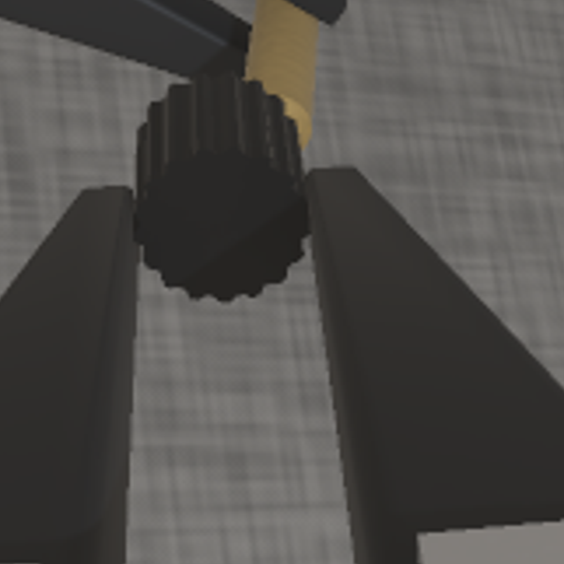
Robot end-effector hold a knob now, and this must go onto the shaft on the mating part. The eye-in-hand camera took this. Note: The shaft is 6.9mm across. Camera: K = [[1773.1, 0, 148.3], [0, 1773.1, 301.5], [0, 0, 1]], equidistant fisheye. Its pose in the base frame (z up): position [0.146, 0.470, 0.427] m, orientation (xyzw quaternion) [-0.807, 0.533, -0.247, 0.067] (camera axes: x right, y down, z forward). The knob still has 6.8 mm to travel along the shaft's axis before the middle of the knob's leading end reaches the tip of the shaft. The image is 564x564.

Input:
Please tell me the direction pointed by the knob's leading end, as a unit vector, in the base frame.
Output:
[0.84, 0.08, -0.54]
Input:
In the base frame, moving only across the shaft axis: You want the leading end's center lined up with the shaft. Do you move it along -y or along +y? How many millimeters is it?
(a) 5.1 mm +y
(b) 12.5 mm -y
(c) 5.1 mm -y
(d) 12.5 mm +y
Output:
c
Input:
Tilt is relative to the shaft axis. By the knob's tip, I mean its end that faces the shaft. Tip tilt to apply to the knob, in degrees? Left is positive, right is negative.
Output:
-6°
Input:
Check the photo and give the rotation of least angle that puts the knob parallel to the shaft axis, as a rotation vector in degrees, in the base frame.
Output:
[-2, -4, -4]
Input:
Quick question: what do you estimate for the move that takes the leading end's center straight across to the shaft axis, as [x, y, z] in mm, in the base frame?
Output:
[0.0, -5.1, 0.0]
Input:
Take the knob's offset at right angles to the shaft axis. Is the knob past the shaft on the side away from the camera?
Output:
No
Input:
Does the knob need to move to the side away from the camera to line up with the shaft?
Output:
Yes
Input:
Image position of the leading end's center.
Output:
[217, 146]
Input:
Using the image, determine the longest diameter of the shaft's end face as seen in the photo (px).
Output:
44
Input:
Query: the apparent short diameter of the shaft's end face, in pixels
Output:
39
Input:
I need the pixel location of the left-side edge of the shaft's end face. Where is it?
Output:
[251, 132]
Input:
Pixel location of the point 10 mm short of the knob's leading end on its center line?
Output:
[220, 200]
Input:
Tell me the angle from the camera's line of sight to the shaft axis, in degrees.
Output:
28
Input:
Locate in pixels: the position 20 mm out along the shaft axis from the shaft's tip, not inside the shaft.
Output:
[260, 248]
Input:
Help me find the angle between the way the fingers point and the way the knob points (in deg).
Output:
5
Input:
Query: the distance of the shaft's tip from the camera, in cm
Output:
16.2 cm
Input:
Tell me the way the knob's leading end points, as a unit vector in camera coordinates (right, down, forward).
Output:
[0.01, -0.52, 0.85]
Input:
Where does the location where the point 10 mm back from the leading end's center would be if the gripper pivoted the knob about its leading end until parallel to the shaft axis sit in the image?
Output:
[208, 202]
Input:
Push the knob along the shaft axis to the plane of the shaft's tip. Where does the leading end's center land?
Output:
[223, 111]
